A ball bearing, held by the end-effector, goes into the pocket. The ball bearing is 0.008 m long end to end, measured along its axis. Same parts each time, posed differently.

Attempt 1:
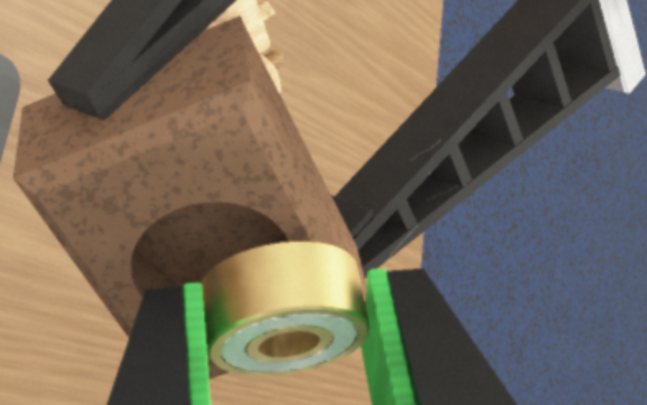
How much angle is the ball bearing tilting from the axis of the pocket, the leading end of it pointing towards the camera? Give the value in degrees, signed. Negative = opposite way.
+21
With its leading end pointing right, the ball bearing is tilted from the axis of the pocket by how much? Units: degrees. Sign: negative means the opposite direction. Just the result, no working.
-1
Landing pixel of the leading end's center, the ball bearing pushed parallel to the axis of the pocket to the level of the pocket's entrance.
(275,261)

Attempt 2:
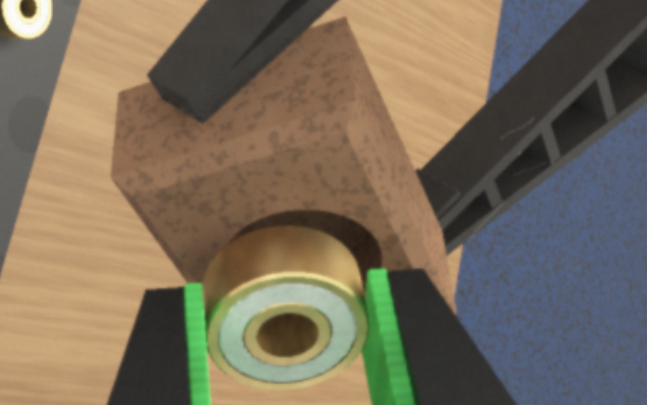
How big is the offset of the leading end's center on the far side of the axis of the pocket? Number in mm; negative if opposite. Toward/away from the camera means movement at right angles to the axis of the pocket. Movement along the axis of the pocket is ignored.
+0.4
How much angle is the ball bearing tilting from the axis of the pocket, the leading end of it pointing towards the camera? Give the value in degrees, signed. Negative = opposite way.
-8
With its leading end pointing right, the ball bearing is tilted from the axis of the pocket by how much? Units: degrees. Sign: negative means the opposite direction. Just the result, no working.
-3
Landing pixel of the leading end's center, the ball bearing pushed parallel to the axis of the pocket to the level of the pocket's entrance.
(280,267)

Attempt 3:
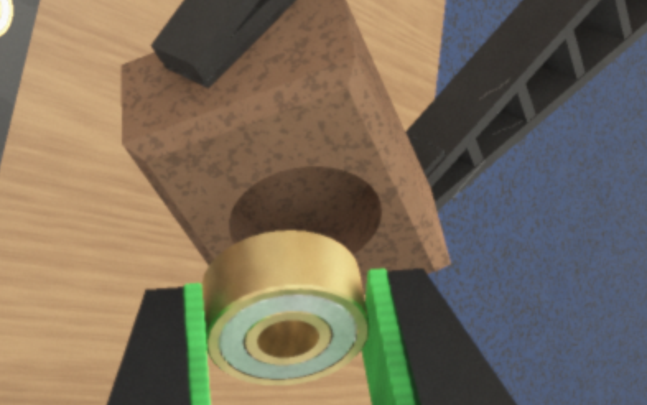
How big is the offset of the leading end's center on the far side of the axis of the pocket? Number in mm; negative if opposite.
-1.5
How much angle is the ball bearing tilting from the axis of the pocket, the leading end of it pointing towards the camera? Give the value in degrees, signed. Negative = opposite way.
0
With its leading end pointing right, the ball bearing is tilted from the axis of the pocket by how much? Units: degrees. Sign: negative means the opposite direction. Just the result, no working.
0
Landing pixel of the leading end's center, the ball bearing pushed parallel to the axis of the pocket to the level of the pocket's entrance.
(271,217)
